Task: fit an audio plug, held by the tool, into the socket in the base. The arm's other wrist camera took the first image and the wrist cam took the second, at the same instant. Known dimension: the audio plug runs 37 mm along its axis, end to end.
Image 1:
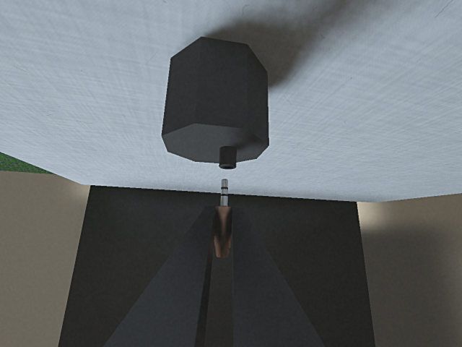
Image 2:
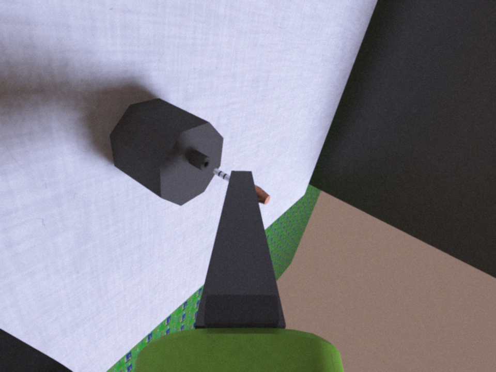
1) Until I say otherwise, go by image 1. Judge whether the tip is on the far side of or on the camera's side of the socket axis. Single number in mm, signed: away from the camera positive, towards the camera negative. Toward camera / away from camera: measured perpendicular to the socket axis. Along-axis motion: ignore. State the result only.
0.0

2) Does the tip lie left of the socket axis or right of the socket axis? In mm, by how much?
1.2 mm left

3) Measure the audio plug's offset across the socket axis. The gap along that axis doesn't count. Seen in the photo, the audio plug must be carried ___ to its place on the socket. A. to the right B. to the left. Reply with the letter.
A

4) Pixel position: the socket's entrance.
(227, 167)

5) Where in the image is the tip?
(224, 179)

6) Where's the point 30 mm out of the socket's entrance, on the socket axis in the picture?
(225, 227)

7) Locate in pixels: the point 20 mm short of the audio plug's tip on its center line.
(223, 219)

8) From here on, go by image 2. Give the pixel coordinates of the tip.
(214, 170)

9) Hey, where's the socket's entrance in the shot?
(206, 164)

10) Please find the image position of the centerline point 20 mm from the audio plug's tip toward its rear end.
(242, 185)

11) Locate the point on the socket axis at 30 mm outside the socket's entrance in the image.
(247, 187)

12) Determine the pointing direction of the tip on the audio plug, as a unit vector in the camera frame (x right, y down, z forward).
[-0.81, -0.45, 0.39]

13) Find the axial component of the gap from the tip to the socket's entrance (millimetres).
6.4

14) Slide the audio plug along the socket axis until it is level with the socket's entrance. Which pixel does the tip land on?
(206, 165)

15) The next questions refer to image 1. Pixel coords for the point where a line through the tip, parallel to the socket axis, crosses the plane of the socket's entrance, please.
(225, 167)

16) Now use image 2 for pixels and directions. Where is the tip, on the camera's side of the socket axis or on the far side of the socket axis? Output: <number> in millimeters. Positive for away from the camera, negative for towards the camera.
1.0
